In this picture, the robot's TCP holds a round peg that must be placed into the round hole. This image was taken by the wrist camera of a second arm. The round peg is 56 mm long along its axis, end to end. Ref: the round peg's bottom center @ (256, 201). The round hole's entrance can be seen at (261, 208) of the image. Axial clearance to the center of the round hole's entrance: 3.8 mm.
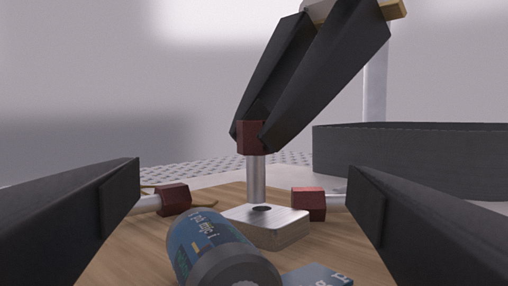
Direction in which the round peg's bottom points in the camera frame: [0.02, 0.99, 0.11]
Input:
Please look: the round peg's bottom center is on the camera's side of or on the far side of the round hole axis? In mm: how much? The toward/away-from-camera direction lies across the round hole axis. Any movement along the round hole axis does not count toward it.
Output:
Can't tell exactly from this view: somewhere between 1.0 mm to the far side and 11.0 mm to the far side. I'd look again from closer, or from another side.
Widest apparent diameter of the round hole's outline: 20 px
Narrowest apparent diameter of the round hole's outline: 6 px
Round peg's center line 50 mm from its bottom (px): (255, 128)
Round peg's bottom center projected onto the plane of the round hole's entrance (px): (256, 206)
